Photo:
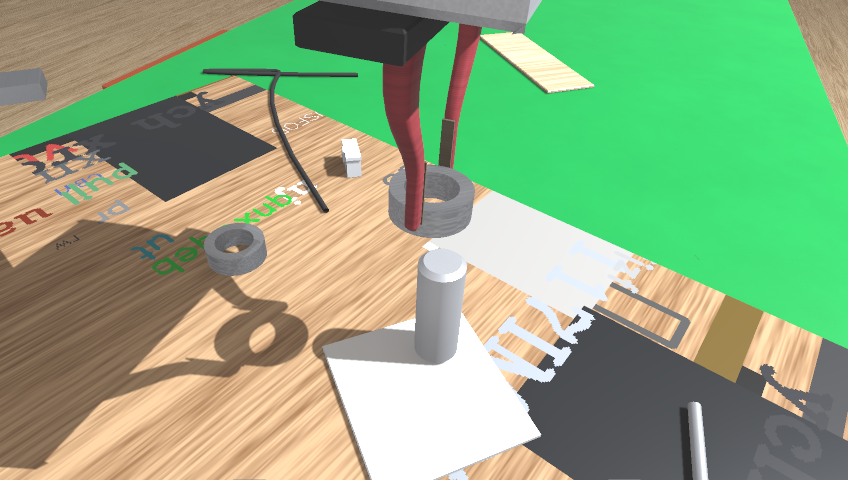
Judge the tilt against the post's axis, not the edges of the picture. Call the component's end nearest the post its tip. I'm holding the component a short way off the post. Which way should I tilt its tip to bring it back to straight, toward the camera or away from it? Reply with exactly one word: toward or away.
away

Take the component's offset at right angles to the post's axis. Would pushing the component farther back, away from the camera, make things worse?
Yes

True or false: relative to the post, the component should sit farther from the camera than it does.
False

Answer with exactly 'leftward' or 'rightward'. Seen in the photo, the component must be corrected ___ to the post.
rightward
